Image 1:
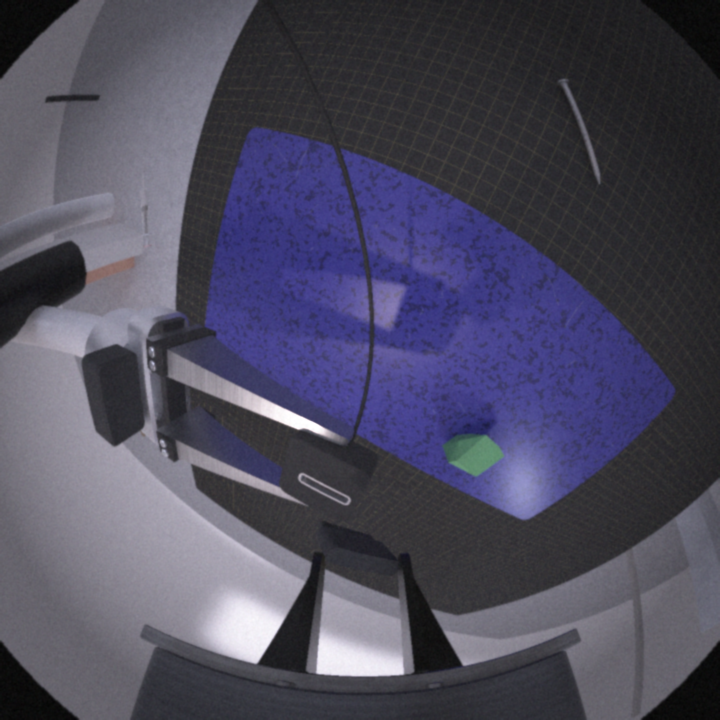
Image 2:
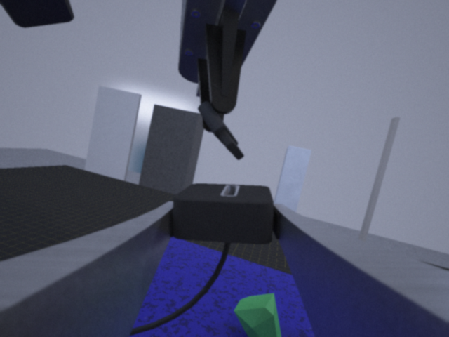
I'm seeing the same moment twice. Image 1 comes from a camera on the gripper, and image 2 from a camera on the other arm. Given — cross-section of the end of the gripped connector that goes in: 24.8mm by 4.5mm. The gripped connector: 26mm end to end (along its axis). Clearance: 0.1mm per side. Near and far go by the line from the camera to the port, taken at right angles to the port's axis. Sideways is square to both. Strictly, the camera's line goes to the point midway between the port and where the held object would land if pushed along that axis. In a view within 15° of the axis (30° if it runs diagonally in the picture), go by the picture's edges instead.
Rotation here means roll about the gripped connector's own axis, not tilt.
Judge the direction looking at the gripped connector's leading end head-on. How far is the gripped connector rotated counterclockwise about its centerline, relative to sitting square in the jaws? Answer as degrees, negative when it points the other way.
25
